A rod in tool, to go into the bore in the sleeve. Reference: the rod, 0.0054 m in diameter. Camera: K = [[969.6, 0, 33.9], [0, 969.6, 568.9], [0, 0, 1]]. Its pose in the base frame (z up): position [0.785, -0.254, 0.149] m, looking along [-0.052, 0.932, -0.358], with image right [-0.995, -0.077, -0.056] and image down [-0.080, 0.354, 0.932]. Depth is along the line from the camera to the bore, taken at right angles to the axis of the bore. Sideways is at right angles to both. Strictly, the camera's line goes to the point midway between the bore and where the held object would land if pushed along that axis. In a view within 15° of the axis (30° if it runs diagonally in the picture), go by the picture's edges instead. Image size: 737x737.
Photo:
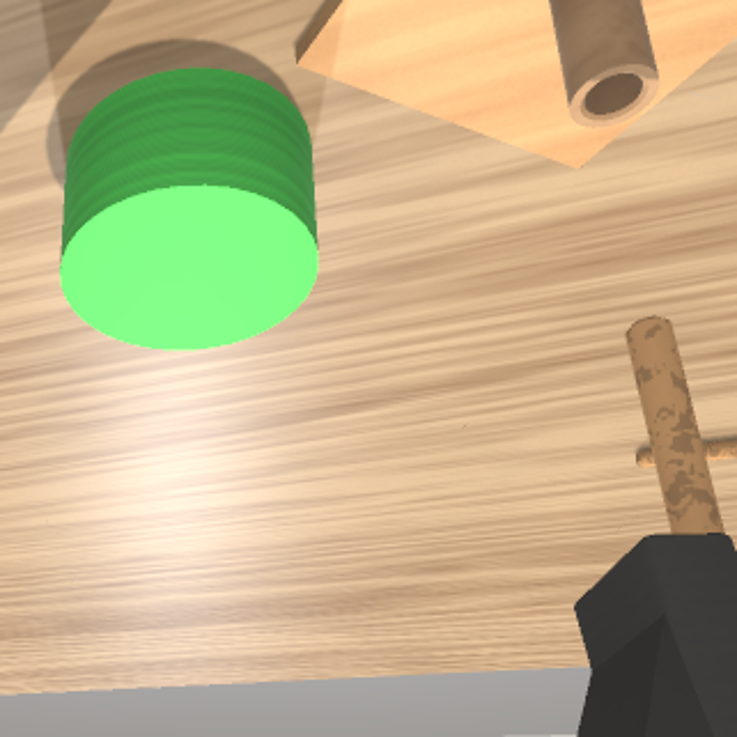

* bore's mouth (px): (613, 97)
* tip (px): (646, 323)
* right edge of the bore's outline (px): (643, 85)
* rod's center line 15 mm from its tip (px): (670, 423)
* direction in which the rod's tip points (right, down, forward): [0.00, -0.94, 0.33]
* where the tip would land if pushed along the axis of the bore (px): (603, 112)
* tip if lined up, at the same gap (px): (658, 310)
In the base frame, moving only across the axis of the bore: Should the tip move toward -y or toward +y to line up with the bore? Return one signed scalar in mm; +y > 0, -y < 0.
-2.8
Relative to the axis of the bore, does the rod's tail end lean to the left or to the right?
right
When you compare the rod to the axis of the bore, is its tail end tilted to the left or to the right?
right
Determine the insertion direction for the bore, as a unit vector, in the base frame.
[0.00, 0.00, -1.00]
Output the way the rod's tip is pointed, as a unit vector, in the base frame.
[0.06, -0.03, -1.00]
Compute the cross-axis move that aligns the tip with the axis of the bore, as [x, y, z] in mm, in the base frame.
[0.3, -2.8, 0.0]
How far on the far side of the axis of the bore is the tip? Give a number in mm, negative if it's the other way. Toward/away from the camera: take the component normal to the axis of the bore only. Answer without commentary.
2.3
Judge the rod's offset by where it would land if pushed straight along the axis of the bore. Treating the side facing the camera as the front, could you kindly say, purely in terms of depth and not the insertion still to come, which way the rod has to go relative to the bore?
Toward the front
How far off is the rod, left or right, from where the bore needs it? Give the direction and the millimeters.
1.6 mm left
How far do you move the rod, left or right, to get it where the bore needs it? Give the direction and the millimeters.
1.6 mm right
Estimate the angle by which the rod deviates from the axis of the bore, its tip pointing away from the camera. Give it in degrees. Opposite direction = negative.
-4
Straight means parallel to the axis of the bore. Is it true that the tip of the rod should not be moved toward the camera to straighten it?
Yes
